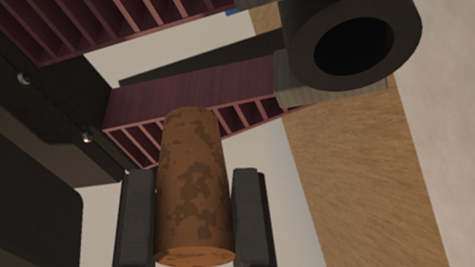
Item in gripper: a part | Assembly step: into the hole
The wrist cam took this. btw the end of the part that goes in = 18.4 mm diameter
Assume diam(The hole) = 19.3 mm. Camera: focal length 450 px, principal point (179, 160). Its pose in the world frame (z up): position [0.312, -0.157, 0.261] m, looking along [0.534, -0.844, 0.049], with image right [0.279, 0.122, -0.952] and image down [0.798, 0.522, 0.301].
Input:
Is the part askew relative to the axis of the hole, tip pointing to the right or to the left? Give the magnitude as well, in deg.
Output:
1.1° right
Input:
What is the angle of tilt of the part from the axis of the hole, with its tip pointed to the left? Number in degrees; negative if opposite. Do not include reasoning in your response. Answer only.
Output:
-1.1
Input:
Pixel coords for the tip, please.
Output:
(190, 121)
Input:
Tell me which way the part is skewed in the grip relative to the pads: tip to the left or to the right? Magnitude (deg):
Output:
0.8° left
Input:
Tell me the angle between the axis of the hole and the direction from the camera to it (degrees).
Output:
46.2
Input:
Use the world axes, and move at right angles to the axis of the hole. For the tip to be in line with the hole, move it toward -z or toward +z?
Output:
-z
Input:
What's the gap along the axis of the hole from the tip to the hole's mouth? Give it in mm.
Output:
9.1 mm
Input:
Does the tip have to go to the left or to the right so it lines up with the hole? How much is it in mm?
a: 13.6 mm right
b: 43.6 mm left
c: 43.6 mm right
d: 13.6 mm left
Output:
c
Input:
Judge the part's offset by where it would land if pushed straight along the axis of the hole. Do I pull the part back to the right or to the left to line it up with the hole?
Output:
right
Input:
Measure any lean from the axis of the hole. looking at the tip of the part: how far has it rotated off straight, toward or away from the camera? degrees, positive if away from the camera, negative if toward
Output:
-6.6°
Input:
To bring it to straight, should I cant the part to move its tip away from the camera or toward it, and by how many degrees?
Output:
Tip away from the camera, 6.6°
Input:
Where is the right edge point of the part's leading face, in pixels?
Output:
(217, 117)
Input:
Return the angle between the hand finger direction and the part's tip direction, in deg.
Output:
13.2
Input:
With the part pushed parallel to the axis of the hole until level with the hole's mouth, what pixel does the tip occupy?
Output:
(190, 96)
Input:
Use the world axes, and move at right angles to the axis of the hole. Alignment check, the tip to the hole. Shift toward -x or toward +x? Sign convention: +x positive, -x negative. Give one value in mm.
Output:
-4.4
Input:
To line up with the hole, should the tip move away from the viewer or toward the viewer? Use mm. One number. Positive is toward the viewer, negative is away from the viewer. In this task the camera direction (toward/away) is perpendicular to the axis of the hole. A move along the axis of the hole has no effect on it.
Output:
+6.6
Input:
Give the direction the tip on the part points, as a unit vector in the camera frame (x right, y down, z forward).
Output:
[-0.01, -0.89, 0.45]
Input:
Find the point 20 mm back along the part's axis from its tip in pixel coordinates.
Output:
(192, 188)
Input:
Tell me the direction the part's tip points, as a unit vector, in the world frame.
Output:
[-0.47, -0.85, -0.24]
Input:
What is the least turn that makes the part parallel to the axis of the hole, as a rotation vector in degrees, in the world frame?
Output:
[-1, -1, 6]
